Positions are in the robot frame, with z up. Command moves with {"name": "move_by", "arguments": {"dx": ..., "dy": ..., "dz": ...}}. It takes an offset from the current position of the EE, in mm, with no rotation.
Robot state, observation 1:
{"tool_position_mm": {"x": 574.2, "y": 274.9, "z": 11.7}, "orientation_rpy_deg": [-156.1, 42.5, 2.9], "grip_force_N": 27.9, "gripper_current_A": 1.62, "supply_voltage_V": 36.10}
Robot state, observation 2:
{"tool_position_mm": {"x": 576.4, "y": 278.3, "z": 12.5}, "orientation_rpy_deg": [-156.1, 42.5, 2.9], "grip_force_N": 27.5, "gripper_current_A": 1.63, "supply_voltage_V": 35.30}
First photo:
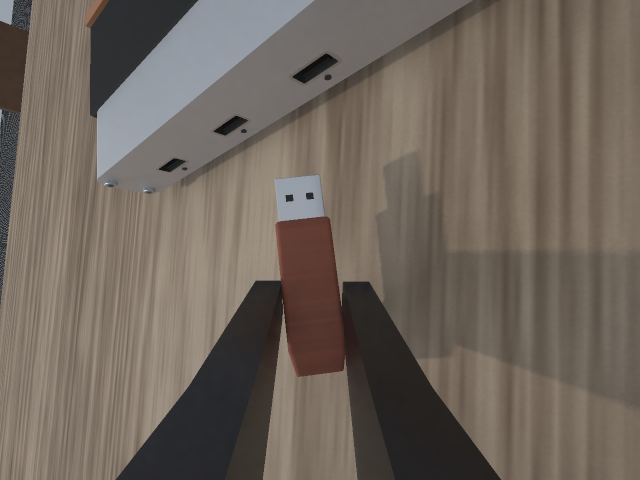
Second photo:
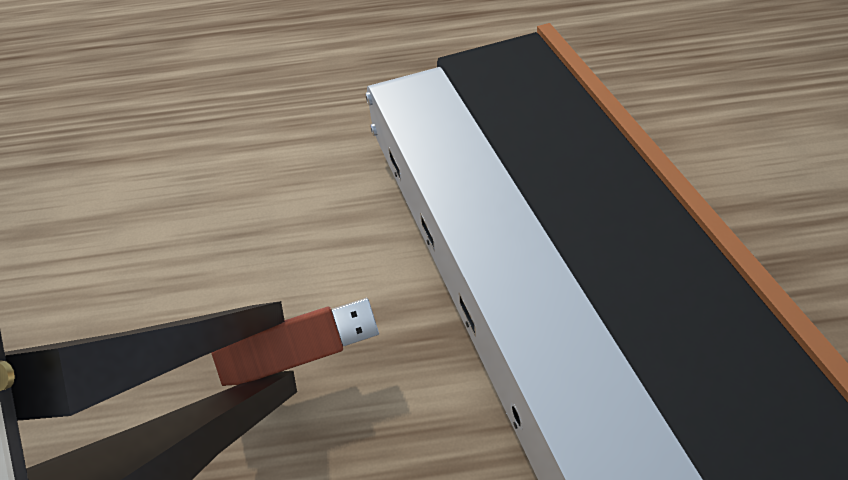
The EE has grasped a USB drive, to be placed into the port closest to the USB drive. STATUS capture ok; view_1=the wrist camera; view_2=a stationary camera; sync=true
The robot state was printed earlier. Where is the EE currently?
{"x": 576.4, "y": 278.3, "z": 12.5}
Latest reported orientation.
[-156.1, 42.5, 2.9]
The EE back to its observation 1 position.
{"name": "move_by", "arguments": {"dx": -2.2, "dy": -3.4, "dz": -0.8}}
